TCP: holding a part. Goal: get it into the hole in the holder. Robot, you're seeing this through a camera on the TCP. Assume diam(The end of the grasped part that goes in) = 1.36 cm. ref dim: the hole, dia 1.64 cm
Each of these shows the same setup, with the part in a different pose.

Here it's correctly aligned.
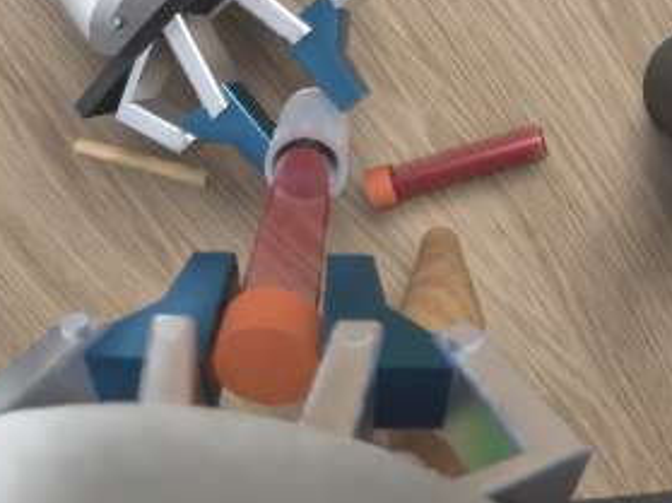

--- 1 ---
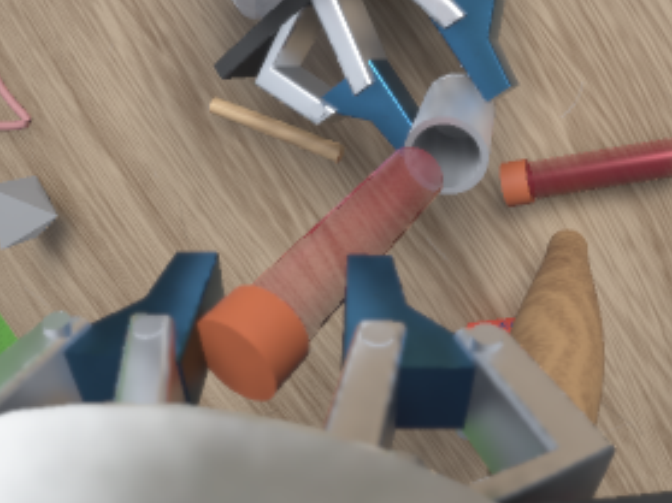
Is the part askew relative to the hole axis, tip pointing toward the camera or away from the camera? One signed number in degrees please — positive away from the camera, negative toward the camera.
-6
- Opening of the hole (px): (445, 156)
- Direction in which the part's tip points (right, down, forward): [0.50, -0.53, 0.68]

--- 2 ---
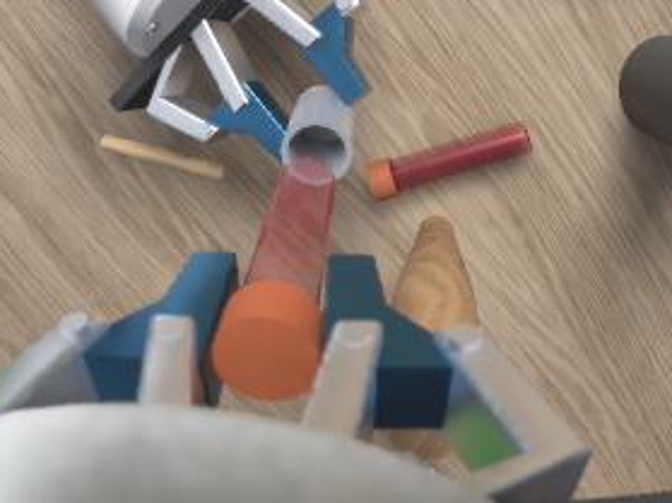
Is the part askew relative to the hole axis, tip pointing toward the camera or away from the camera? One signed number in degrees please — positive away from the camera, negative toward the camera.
+2
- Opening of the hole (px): (316, 152)
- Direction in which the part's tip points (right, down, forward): [0.03, -0.50, 0.87]

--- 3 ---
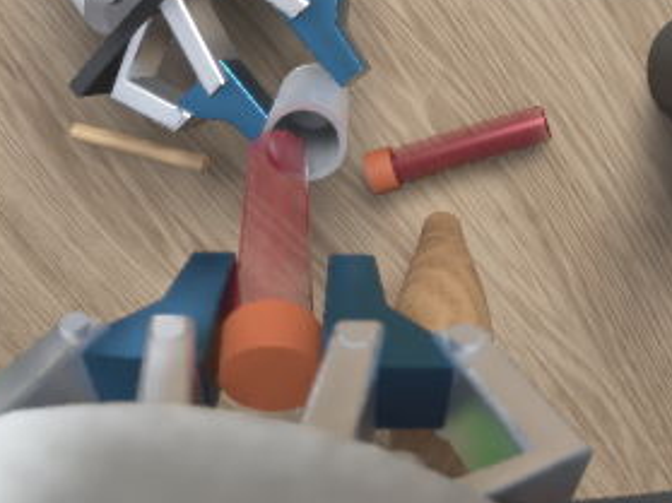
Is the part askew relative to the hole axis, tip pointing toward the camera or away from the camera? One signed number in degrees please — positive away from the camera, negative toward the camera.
-5
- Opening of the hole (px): (304, 142)
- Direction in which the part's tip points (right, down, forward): [-0.08, -0.65, 0.76]

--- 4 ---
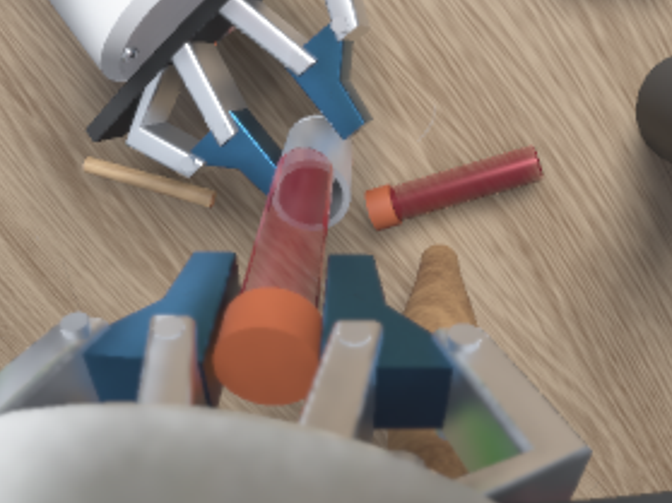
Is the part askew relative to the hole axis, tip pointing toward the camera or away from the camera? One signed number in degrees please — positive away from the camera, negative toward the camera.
-1
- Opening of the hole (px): (310, 196)
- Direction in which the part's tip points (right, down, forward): [0.02, -0.55, 0.83]

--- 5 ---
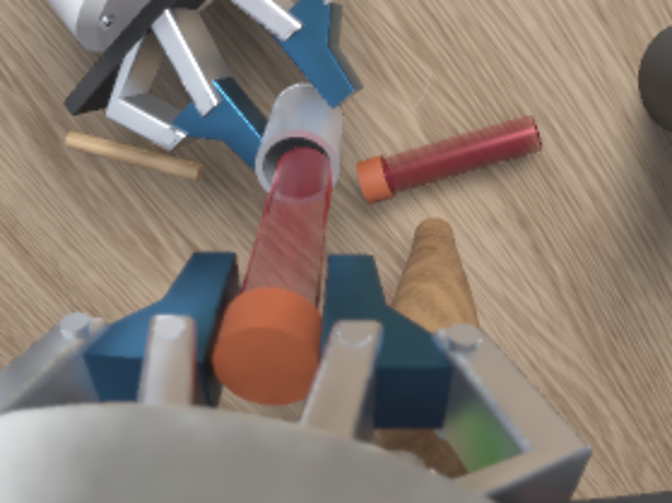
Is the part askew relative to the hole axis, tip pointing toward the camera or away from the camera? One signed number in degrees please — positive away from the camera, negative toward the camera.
+2
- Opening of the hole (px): (297, 168)
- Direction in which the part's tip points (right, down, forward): [0.02, -0.55, 0.83]

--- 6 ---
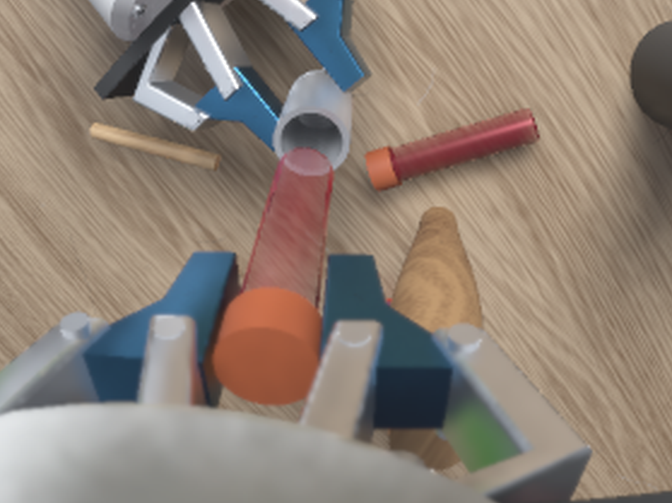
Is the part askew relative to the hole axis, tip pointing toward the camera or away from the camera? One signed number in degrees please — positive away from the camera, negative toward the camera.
0
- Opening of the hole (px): (311, 142)
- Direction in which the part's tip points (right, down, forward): [0.02, -0.55, 0.83]

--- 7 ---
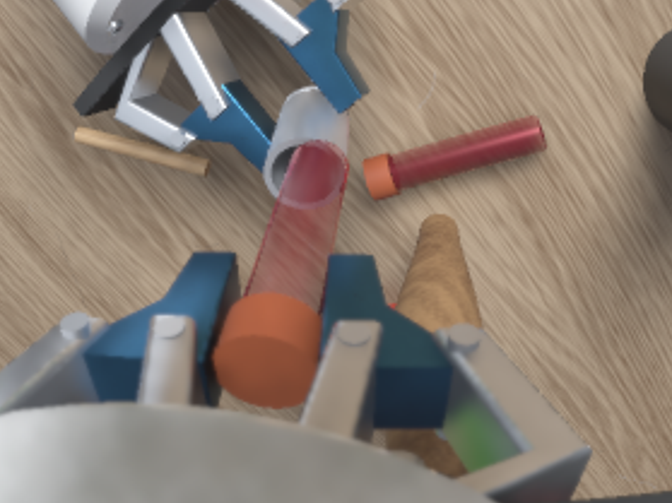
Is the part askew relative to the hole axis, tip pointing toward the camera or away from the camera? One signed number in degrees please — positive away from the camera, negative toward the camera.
0
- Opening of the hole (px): (304, 174)
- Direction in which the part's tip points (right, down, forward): [0.08, -0.59, 0.80]
